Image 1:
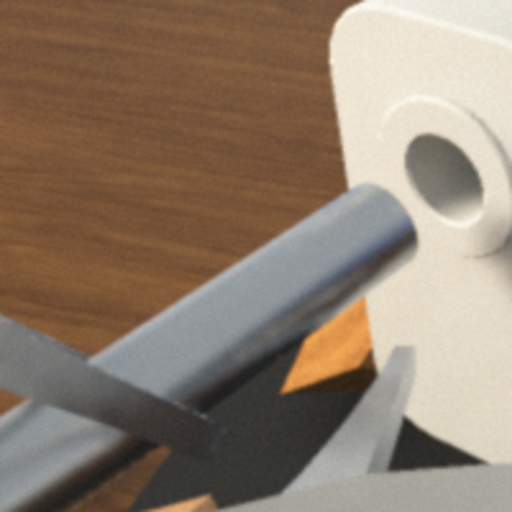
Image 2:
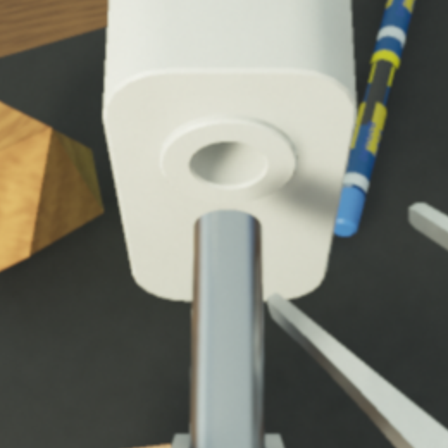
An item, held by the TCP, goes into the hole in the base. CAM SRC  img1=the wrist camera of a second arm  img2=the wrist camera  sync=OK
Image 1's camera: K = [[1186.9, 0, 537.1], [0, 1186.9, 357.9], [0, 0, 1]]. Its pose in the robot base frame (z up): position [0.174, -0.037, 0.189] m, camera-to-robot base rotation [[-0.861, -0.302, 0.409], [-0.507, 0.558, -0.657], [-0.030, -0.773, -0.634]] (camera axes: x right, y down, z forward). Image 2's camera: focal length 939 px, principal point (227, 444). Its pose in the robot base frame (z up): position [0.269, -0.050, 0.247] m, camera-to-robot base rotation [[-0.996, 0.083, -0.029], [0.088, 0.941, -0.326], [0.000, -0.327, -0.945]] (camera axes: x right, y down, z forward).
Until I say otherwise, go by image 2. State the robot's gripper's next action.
It's lined up and straight, so guide it straight in.
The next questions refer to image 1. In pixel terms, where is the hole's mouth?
(443, 181)
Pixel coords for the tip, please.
(382, 224)
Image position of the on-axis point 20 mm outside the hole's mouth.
(345, 249)
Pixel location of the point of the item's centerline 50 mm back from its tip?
(70, 441)
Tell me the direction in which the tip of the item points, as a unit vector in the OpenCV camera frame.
[0.58, -0.53, 0.62]
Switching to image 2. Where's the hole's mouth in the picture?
(228, 166)
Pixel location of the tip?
(227, 228)
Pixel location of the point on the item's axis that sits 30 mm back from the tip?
(227, 386)
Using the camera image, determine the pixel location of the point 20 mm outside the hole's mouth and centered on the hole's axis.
(228, 264)
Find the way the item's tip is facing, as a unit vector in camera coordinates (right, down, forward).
[0.00, -0.94, 0.33]
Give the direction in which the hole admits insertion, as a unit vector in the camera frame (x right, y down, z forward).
[0.00, -0.94, 0.33]
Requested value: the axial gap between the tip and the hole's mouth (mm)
12.7 mm
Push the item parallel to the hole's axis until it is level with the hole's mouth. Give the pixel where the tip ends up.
(227, 167)
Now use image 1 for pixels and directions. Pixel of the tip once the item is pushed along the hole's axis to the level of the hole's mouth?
(443, 182)
